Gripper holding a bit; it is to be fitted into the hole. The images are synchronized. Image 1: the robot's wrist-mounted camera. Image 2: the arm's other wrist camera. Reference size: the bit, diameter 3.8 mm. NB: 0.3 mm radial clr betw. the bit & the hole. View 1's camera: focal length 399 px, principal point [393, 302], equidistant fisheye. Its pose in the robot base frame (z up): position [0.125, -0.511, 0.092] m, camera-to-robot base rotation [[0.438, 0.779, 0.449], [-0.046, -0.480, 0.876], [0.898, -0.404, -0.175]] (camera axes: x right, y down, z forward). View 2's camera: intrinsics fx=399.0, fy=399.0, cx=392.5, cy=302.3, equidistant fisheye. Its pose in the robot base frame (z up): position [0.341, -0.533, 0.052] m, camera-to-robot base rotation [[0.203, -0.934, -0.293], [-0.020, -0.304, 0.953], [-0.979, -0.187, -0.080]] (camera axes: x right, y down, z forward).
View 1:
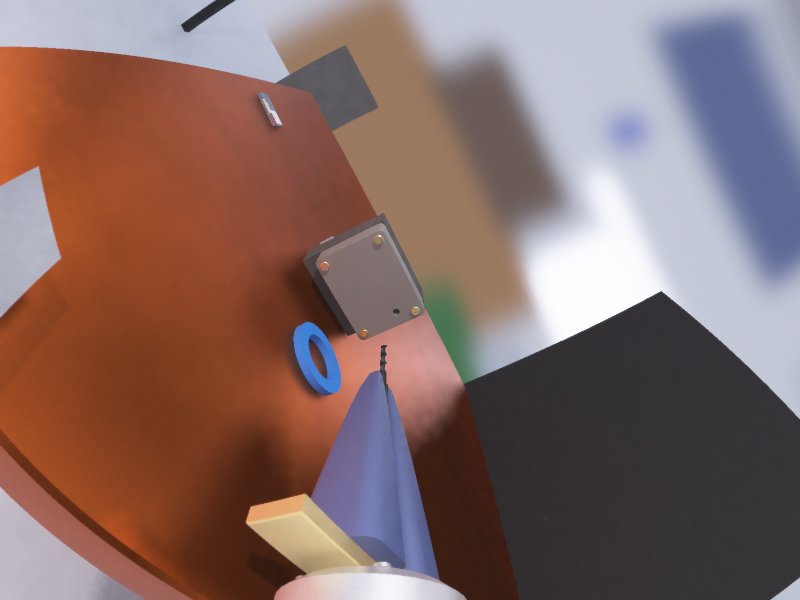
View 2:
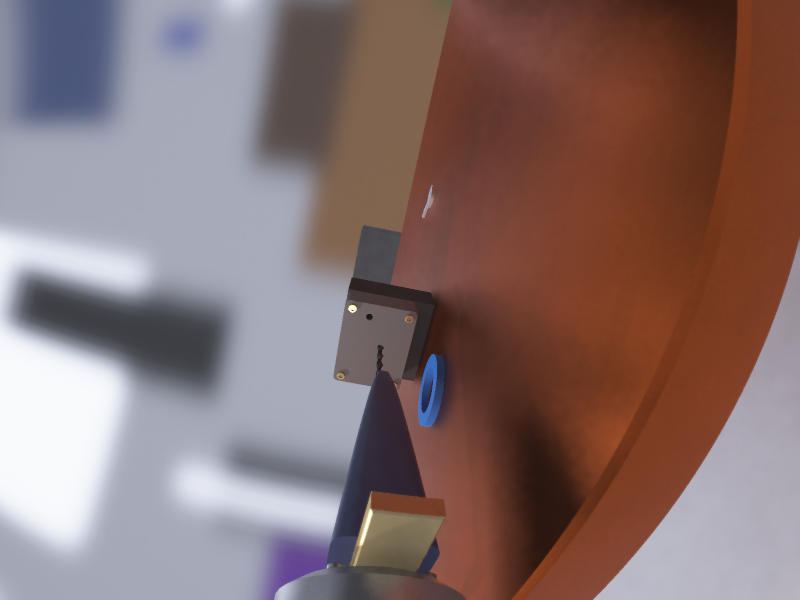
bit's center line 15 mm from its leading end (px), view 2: [380, 360]
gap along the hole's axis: 38.3 mm
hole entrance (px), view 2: [369, 316]
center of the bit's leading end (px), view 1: [384, 346]
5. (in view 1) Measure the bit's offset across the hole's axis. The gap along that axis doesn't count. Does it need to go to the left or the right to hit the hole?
right
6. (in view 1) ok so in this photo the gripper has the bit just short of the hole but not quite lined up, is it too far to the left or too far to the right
too far to the left
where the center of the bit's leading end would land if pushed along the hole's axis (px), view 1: [384, 317]
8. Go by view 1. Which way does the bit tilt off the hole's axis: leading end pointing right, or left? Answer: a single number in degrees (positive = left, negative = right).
-1
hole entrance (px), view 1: [396, 312]
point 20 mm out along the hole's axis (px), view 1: [396, 326]
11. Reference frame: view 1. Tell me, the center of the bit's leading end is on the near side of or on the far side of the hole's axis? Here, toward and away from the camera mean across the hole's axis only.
far side
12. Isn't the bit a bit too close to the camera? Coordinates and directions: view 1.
No
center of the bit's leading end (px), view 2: [380, 346]
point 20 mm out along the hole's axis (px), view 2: [368, 330]
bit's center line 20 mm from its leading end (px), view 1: [383, 364]
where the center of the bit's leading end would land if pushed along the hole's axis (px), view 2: [382, 319]
